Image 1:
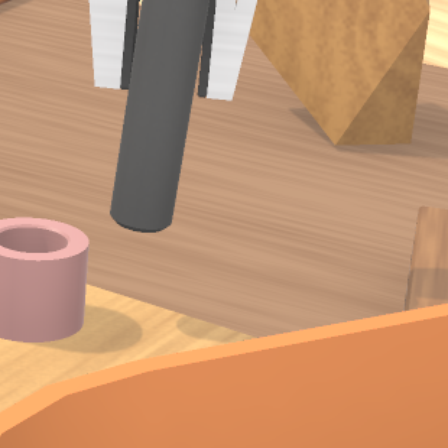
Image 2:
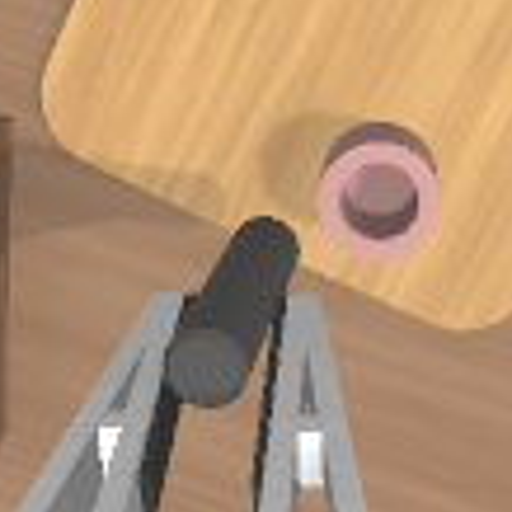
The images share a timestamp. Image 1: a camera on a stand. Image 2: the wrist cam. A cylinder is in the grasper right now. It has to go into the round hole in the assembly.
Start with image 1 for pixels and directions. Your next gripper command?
Tilt the cylinder's tail end 4.2 deg left, pivoting on its tip. Shift the cylinder 16.3 mm left and 4.4 mm to the near side. Then guide it straight in.
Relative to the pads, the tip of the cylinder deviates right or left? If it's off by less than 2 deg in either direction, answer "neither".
Left
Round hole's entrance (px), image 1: (32, 238)
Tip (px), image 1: (140, 222)
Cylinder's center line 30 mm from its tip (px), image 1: (170, 33)
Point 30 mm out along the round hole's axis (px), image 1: (41, 44)
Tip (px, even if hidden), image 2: (266, 247)
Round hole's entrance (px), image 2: (379, 202)
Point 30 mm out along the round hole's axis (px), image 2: (379, 273)
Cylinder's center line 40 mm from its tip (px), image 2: (209, 358)
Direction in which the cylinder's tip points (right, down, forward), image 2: [0.09, -0.22, 0.97]
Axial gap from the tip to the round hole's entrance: 2.1 mm
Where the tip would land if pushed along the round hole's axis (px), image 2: (267, 242)
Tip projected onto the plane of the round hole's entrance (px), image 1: (139, 235)
